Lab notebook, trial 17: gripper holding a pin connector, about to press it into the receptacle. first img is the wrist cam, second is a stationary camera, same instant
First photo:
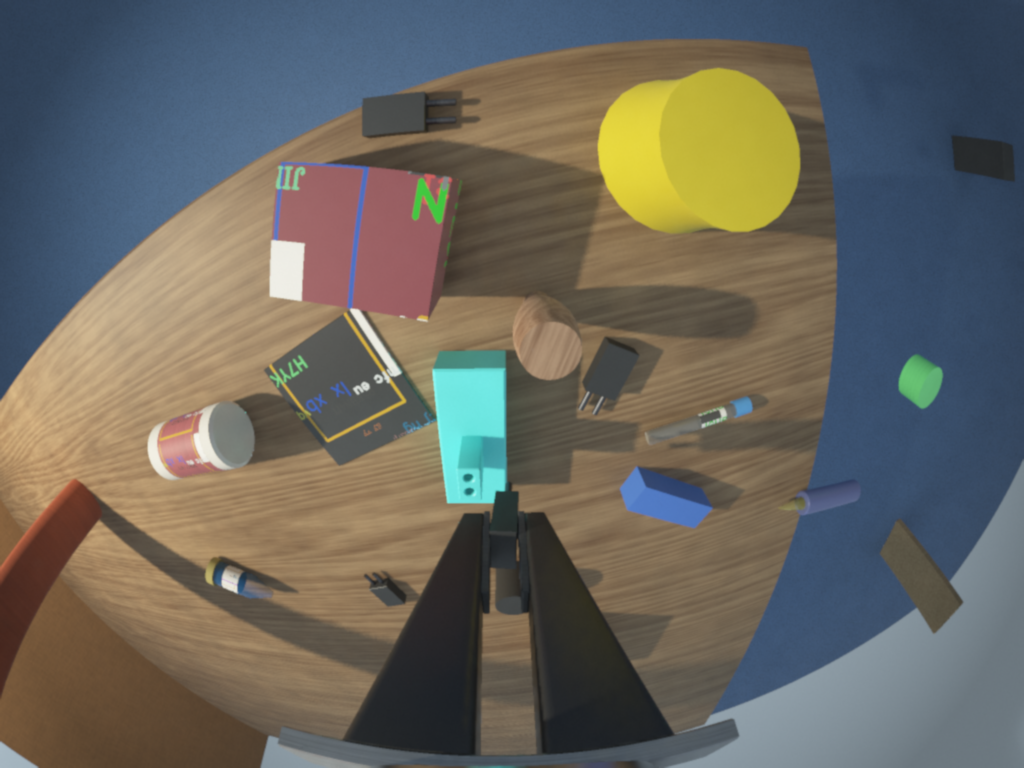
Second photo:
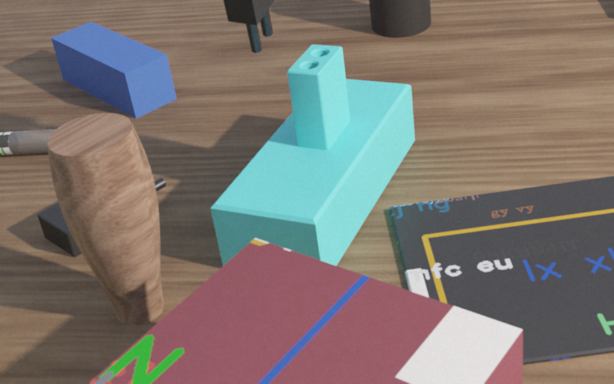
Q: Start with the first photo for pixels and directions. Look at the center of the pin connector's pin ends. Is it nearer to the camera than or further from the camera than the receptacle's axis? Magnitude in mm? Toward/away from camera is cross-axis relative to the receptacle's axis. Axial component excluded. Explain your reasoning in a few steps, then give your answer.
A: The first photo: tip at (508, 492), receptacle at (469, 485)
The second photo: tip at (262, 41), receptacle at (314, 58)
Let g be the gap along the axis, d the offset away from the first photo's camera, and s the offset to the right in the first photo
s ≈ 16.8 mm
In the first photo it looks 1.7 mm out along the axis: 0.67 g + 0.74 d - 0.05 s = 1.7
In the second photo it looks 6.8 mm out along the axis: 0.91 g + 0.37 d + 0.21 s = 6.8
Solving: g = 3.5 mm, d = 0.3 mm
Answer: Further, 0.3 mm
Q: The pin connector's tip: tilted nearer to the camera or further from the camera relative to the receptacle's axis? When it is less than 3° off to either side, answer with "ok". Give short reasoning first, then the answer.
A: If it were straight, the pin connector would be seen about 43° from end-on
It's seen about 32° from end-on
Its rear end leans 43 - 32 = 11° nearer to the camera, so its tip points further from the camera
Answer: Further
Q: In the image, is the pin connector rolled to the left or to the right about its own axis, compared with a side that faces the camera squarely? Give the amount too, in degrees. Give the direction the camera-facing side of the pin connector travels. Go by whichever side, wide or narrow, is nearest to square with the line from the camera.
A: Left, 4°
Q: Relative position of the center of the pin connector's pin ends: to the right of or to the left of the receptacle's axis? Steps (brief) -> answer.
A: Tip at (508, 492), receptacle at (469, 485)
Gap along the axis ≈ 3.6 mm
Pushed straight in, it lands at (508, 487)
Its miss has a component of 39.3 px to the right
Scale that way ≈ 2.34 px/mm
Offset = 39.3 / 2.34 = 16.8 mm
Answer: Right
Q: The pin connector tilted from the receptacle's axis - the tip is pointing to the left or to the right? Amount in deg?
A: Right, 4°
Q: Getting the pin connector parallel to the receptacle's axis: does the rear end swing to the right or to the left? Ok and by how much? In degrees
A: Right, 4°
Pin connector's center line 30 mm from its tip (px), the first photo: (504, 536)
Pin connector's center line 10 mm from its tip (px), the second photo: (256, 12)
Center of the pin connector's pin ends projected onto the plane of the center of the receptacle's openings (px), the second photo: (264, 52)
